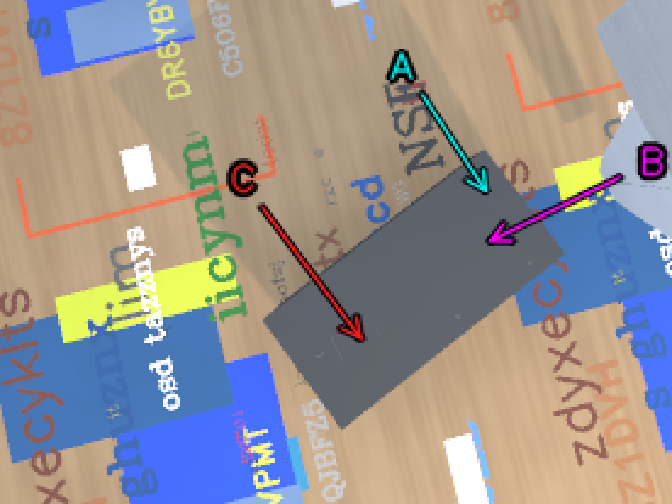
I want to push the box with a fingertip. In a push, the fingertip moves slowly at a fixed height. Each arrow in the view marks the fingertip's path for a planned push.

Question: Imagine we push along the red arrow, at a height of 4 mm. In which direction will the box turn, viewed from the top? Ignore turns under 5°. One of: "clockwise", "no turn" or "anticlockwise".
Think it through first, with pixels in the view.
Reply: The push goes from (261, 207) to (360, 337).
In the view, it goes mostly down.
The center of mass is at (413, 280). Projected to the push's height, it's at (411, 275).
The push's line passes left of the center of mass.
Pushing down, left of the center of mass, turns it counterclockwise.
Answer: anticlockwise
